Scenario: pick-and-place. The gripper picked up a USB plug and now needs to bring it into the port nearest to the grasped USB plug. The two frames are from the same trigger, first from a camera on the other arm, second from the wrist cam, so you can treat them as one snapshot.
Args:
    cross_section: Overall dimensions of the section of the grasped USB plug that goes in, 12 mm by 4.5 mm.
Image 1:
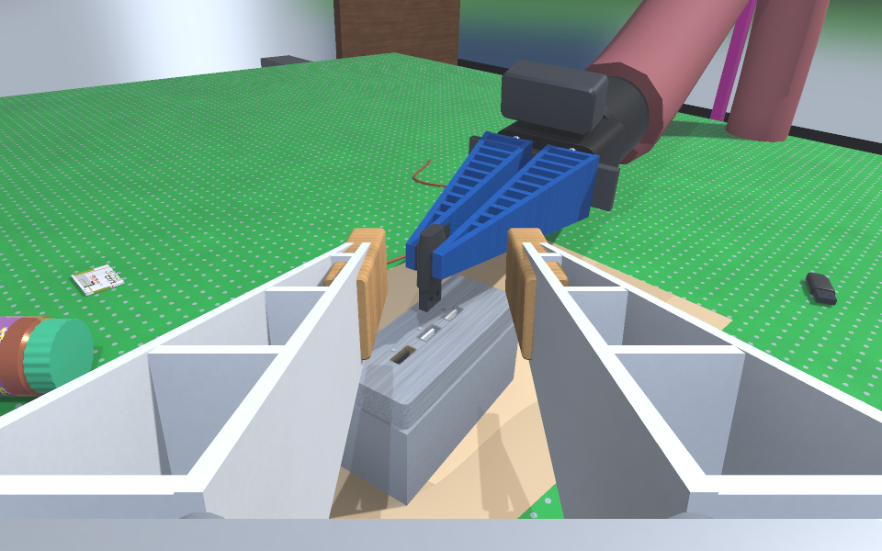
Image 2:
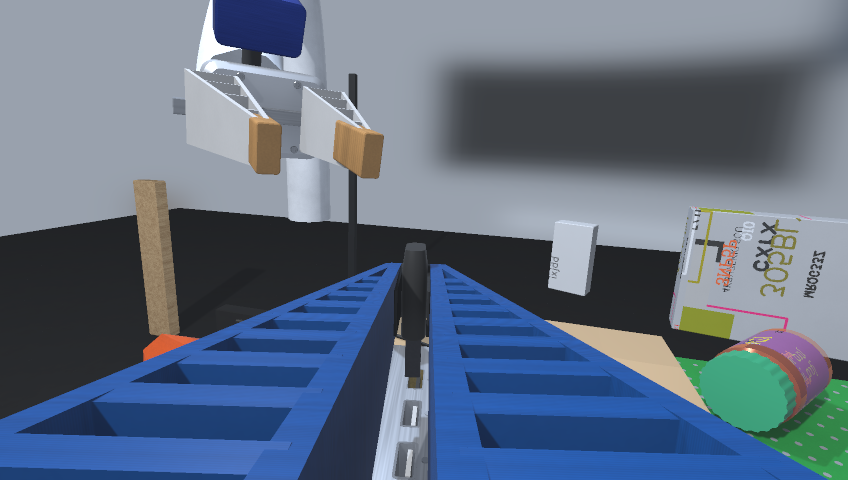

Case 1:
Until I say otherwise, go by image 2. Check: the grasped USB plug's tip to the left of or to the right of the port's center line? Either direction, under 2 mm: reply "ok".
ok
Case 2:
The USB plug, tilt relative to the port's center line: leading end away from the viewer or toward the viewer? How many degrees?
toward, 2 degrees
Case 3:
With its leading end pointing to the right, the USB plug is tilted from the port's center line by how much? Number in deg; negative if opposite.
1
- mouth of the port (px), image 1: (429, 332)
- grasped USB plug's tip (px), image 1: (430, 304)
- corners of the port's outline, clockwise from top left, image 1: (417, 337), (432, 324), (440, 328), (425, 341)
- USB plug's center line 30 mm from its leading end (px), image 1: (431, 246)
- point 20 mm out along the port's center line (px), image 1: (430, 296)
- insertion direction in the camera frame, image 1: [-0.04, 0.87, 0.49]
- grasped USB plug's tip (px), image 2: (413, 367)
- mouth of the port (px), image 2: (411, 413)
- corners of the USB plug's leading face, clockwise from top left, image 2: (406, 358), (420, 359), (420, 378), (404, 377)
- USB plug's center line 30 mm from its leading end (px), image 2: (415, 272)
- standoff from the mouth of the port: 15.6 mm
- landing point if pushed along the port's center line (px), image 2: (411, 413)
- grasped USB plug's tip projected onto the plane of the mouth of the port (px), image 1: (429, 332)
